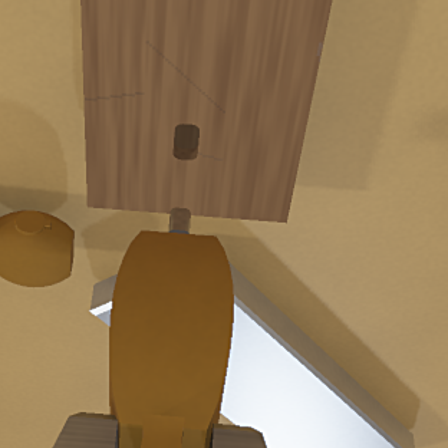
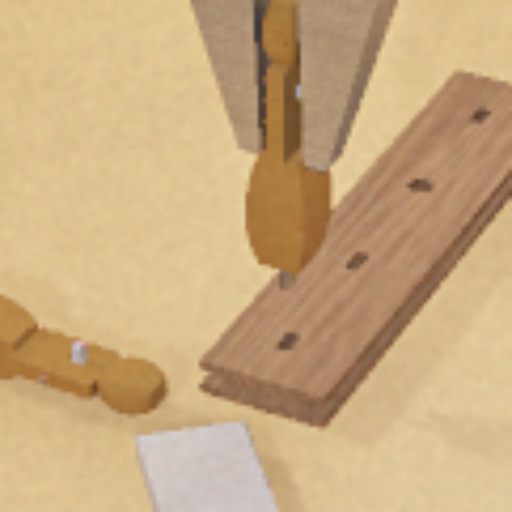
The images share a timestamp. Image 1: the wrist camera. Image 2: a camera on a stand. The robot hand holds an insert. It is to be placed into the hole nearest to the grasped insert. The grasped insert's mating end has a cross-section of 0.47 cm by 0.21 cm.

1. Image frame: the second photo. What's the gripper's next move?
It's lined up and straight, so slide it straight in.
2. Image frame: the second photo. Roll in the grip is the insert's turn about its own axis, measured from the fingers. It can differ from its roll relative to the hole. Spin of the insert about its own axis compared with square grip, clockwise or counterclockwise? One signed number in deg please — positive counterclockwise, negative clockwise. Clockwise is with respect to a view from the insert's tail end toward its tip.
0.0
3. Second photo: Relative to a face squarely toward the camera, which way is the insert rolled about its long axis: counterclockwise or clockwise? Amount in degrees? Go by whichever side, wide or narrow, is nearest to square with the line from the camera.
Hard to tell from this view: somewhere between 77.0° clockwise and 16.0° clockwise. I'd look again from closer, or from another side.
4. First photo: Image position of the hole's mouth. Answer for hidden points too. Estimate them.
[186, 142]
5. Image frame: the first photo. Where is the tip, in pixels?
[179, 222]
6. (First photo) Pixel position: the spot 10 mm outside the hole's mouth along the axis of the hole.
[180, 208]
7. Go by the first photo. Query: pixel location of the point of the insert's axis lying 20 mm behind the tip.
[166, 390]
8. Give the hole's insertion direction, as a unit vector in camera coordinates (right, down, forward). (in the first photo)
[0.08, -0.76, 0.65]
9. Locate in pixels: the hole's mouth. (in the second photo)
[288, 341]
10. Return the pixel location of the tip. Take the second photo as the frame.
[288, 282]
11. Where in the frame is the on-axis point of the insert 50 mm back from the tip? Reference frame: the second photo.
[290, 9]
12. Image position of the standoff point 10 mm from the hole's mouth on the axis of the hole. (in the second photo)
[288, 292]
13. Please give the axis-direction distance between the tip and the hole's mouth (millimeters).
11.9 mm
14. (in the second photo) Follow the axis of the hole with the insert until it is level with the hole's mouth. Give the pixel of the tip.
[288, 341]
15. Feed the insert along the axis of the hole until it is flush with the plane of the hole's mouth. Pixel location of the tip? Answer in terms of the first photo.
[186, 142]
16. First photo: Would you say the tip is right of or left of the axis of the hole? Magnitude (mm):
0.0 mm
